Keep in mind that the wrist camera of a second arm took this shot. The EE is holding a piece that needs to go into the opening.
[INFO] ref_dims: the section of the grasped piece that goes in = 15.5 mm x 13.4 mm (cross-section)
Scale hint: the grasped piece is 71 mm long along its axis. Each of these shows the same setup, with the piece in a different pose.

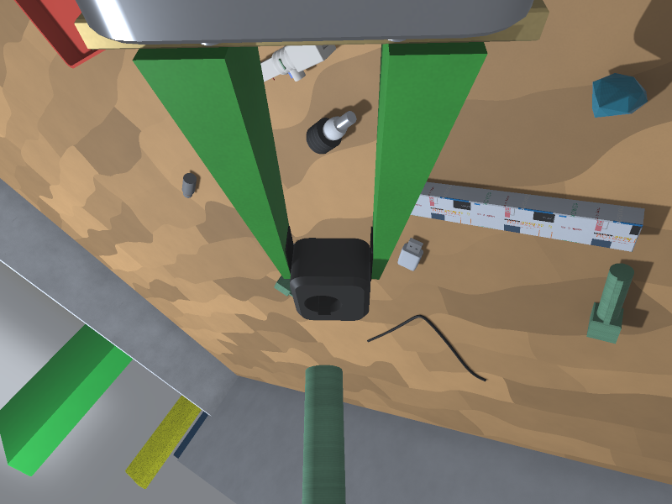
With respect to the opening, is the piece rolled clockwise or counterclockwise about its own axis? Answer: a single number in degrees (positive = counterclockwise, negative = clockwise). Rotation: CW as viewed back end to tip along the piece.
7
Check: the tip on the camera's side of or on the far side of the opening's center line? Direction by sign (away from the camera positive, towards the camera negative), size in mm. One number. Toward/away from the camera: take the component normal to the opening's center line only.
-0.6

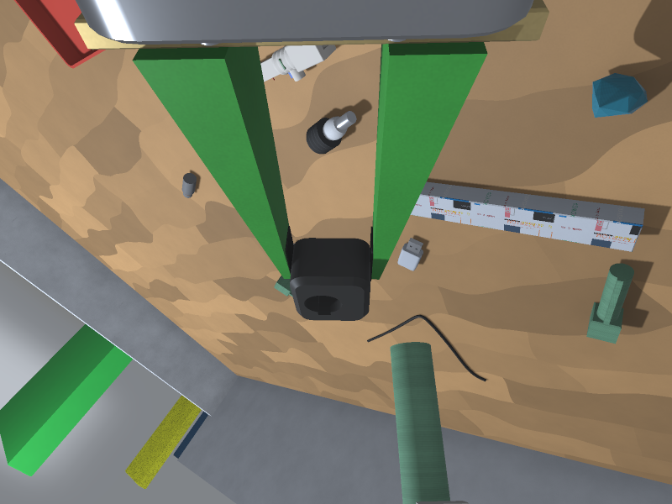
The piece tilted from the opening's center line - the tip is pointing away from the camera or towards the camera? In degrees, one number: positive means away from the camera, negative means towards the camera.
-8
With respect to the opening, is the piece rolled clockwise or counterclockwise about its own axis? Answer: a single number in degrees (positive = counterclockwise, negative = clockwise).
-12
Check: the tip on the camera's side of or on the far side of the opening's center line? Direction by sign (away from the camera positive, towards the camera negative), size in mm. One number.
-14.7

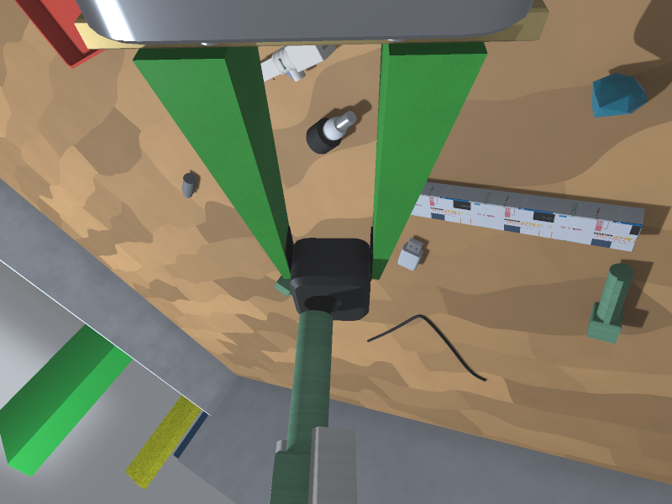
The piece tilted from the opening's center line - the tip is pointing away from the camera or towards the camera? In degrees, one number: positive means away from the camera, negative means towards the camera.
1
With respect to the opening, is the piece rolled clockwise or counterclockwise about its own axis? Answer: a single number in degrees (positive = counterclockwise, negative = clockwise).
-5
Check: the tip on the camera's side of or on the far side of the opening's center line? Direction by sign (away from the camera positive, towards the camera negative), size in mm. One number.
0.9

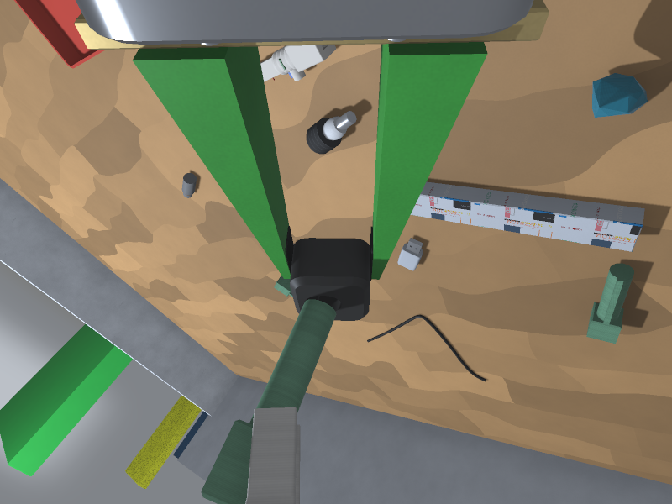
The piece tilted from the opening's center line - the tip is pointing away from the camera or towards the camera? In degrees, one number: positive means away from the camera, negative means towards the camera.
2
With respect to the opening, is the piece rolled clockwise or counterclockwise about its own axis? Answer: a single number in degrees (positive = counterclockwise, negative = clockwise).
-6
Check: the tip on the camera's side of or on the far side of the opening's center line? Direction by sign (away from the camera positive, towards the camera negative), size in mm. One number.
-1.5

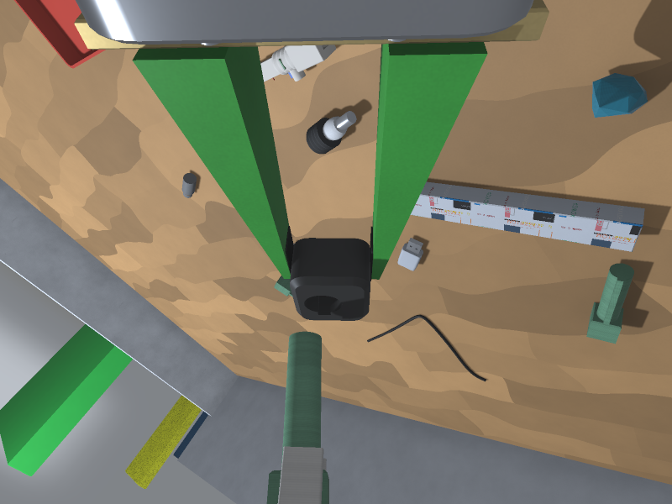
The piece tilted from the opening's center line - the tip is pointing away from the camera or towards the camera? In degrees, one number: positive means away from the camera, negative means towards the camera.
2
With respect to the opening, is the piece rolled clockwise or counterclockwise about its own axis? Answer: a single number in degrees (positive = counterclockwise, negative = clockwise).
-1
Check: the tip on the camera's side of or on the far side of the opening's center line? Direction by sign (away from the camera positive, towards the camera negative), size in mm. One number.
12.1

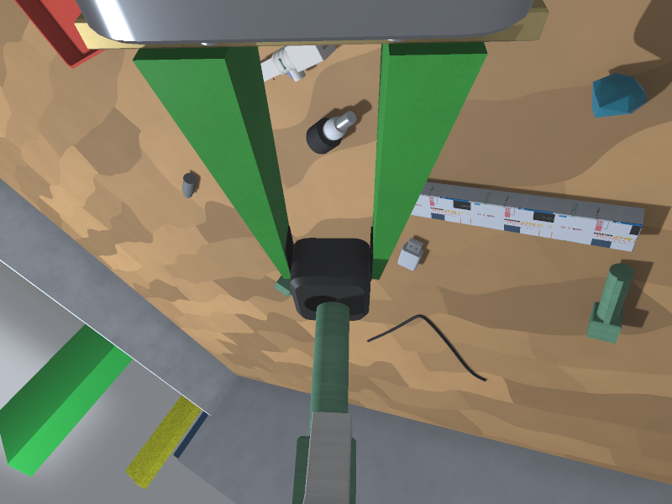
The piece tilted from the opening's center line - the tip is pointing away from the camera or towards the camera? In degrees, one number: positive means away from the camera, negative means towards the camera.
0
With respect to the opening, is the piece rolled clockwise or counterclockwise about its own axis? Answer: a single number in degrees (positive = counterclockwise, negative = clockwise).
-1
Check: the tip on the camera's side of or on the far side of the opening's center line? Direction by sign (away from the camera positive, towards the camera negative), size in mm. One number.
3.1

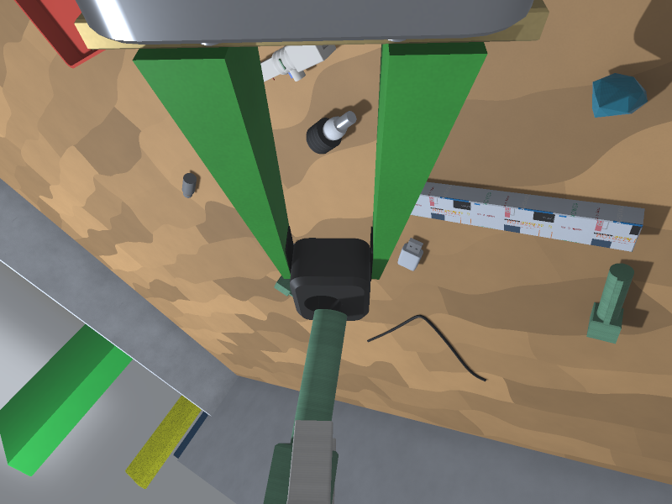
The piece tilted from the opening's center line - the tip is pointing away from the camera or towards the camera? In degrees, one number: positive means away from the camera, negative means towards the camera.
-10
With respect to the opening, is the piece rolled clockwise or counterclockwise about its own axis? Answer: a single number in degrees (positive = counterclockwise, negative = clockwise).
8
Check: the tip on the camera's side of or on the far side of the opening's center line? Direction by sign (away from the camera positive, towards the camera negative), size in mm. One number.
3.5

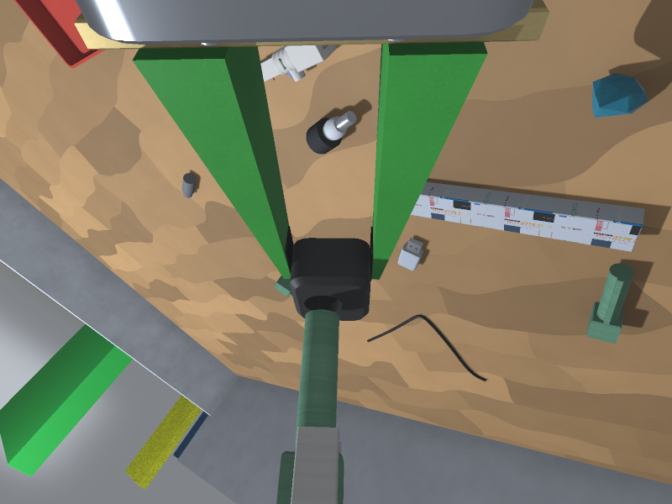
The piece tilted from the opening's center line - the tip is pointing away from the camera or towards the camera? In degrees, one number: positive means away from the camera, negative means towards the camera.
0
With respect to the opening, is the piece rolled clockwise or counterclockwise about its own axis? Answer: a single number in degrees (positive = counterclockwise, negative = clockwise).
0
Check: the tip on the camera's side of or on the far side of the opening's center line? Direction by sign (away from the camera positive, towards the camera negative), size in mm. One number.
0.0
